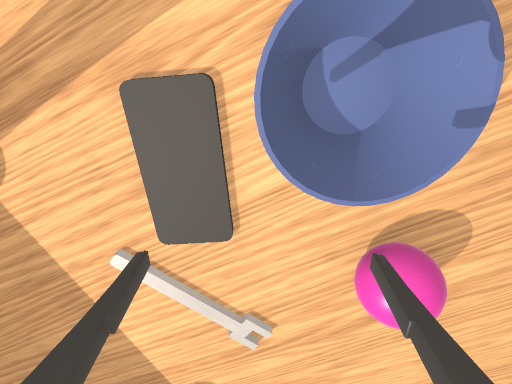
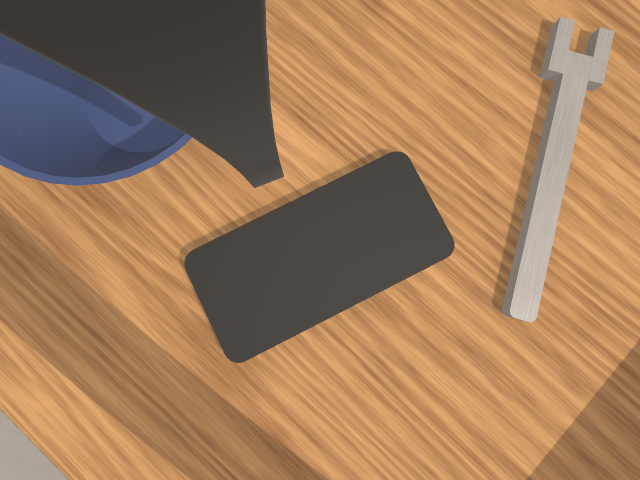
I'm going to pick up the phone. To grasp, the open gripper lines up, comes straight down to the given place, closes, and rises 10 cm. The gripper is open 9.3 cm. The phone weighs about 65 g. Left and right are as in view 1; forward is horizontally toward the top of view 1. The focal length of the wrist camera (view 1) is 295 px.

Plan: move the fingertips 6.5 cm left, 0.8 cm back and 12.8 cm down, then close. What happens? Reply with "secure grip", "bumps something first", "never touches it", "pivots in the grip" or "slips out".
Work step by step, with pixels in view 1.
Open fingertips: [125, 166] and [237, 167]
Their height above the table: 0.2 cm
Way in: clear.
The fingers overlap it by 0.6 cm from their tips.
Width at the pads: 6.8 cm
Once gripped, the pads press on it about 5° from head-on.
Weight: about 65 g
Center of mass: [183, 168], 0.2 cm horizontally from the middle of where it's gripped
The pads can hold that.
Answer: secure grip

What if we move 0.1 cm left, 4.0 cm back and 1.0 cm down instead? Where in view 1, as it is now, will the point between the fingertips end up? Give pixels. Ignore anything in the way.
[257, 310]

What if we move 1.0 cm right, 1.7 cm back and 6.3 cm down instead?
[275, 218]

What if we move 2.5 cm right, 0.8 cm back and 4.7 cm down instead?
[303, 218]

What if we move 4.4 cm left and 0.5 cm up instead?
[150, 265]
